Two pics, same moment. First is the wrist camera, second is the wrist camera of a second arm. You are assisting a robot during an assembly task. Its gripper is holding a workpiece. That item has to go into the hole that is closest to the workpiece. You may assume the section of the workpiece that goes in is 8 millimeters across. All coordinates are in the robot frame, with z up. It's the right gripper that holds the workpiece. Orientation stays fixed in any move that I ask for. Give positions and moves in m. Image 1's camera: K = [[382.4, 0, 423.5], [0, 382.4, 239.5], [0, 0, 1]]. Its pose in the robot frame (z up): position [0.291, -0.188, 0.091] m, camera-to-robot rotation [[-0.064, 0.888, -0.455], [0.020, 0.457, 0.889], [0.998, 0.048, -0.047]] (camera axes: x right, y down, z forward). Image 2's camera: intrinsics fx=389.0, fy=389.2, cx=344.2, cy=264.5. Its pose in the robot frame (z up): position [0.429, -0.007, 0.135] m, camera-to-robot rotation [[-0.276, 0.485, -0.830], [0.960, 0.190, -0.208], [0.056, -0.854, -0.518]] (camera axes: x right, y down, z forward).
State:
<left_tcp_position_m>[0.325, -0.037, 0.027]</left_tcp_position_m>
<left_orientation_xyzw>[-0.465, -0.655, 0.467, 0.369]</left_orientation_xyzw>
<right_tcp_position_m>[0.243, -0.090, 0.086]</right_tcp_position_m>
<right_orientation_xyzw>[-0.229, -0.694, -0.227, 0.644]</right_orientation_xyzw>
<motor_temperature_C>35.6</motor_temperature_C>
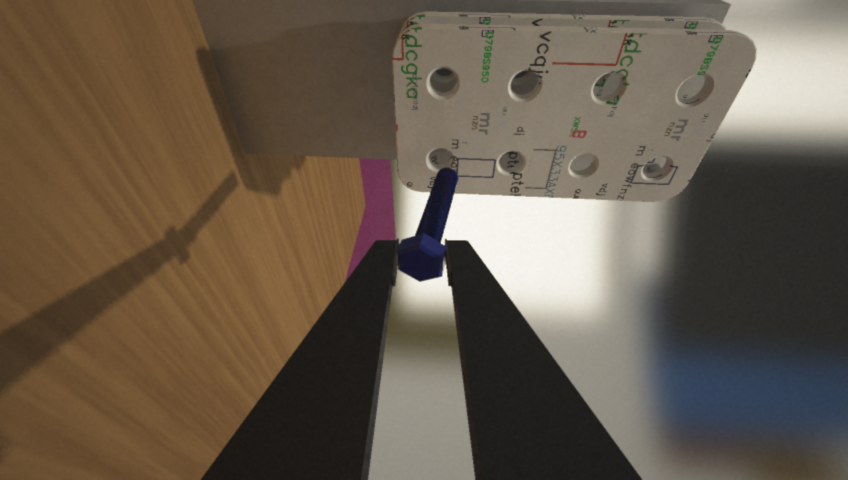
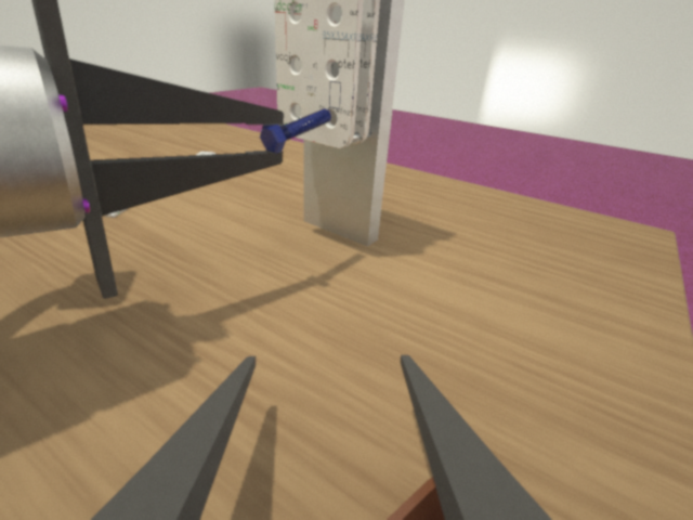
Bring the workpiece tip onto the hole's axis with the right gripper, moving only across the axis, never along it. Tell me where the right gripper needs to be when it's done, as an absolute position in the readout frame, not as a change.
[0.242, -0.092, 0.083]
